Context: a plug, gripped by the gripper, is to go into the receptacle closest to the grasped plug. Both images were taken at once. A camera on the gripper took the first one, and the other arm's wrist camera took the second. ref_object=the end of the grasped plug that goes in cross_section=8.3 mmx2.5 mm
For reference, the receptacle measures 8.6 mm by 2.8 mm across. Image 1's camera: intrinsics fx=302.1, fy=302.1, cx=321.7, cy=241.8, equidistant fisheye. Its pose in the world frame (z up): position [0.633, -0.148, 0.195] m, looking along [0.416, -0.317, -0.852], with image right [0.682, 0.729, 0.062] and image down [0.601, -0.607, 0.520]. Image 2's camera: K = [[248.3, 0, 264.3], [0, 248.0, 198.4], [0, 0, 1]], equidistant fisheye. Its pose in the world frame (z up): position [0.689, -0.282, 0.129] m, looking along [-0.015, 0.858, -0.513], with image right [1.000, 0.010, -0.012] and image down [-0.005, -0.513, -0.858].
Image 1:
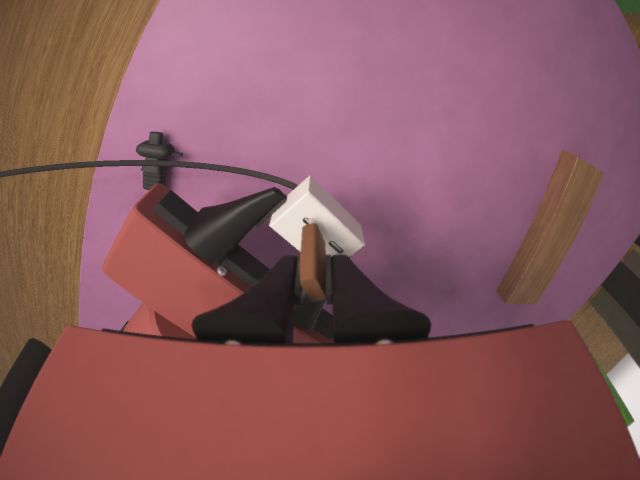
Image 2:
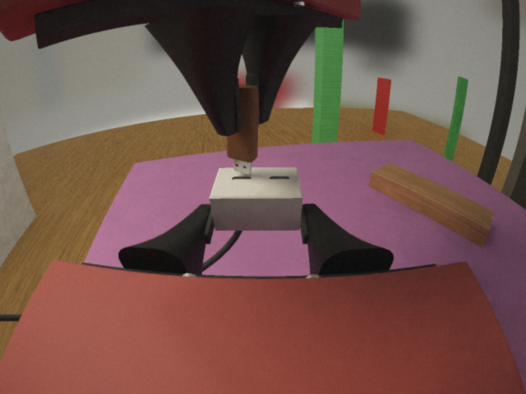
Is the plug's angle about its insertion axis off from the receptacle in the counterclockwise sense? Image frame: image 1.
No.

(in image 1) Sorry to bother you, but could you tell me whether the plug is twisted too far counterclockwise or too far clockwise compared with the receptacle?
Clockwise

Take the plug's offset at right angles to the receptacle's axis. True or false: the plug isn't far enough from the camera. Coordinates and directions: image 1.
True

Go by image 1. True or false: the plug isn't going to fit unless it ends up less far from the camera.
False

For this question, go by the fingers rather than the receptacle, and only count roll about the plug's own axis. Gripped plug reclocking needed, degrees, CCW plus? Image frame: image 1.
-18.1°

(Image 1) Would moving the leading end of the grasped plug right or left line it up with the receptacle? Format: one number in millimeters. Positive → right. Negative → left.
-1.4

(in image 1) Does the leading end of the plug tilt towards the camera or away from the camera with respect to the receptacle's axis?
towards
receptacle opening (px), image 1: [310, 224]
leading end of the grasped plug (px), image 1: [314, 225]
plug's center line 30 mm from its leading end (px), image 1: [313, 276]
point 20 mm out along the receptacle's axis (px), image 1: [308, 253]
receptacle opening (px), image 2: [241, 178]
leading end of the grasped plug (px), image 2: [242, 171]
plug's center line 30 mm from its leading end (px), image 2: [242, 103]
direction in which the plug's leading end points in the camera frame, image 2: [-0.04, 0.79, 0.61]
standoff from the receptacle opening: 2.2 mm
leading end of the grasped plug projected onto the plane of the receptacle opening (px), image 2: [242, 175]
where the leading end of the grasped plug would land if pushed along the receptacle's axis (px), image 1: [314, 222]
